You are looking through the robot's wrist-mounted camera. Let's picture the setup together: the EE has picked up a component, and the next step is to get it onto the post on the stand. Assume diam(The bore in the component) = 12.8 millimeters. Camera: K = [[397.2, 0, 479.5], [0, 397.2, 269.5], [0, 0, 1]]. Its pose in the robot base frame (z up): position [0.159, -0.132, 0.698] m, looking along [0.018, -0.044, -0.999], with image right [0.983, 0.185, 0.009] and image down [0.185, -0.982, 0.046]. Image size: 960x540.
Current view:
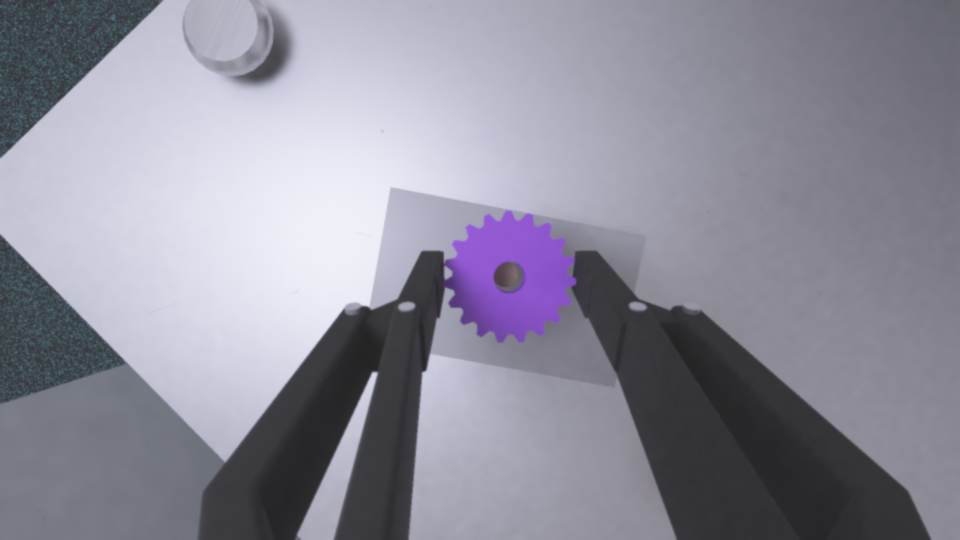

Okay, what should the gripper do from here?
It's lined up and straight, so guide it straight on.

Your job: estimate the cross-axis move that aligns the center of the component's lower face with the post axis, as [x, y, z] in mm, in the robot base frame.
[-0.3, -0.2, 0.0]

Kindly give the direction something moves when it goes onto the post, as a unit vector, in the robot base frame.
[0.00, 0.00, -1.00]

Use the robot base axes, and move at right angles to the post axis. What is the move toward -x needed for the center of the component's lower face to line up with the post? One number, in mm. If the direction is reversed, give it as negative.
0.3

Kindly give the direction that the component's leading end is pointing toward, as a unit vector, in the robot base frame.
[0.01, 0.00, -1.00]

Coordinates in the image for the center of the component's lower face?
(507, 275)

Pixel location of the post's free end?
(504, 274)

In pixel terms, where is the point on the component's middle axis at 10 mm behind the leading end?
(509, 277)

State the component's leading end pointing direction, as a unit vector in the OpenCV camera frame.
[0.00, -0.05, 1.00]

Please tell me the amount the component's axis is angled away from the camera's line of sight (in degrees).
5.3

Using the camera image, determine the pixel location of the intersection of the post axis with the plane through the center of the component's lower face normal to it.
(507, 276)

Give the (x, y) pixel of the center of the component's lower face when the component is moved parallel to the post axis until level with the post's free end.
(505, 274)

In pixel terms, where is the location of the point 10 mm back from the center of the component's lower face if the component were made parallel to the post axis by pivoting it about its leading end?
(509, 277)

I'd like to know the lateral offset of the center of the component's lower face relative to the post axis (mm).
0.3
